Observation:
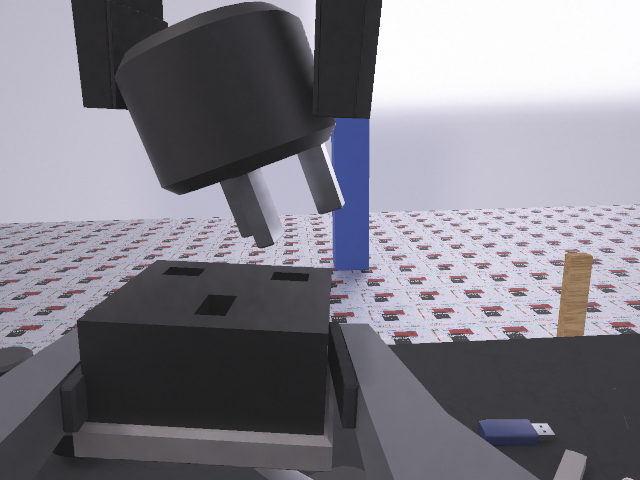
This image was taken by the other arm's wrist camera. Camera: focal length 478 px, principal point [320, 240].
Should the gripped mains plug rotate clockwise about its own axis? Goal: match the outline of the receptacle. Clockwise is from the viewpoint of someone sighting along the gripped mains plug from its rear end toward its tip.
no
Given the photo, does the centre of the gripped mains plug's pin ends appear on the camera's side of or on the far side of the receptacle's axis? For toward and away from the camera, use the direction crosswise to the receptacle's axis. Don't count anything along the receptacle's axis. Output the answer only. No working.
far side
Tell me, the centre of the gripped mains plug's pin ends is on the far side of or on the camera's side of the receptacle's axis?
far side
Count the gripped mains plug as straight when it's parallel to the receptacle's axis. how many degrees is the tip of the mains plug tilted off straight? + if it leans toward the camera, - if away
+4°
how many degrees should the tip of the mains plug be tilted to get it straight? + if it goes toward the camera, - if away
-4°
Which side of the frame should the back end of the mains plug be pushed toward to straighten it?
Right
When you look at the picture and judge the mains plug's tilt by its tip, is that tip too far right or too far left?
The tip is too far right.
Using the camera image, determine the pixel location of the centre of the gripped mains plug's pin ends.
[282, 232]
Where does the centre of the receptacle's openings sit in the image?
[226, 289]
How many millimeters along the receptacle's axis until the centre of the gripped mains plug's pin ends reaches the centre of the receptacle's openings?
4.9 mm
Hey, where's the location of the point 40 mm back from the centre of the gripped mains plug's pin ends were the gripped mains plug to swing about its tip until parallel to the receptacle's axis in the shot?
[285, 54]
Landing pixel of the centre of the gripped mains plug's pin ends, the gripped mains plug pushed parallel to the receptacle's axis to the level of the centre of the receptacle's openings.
[281, 252]
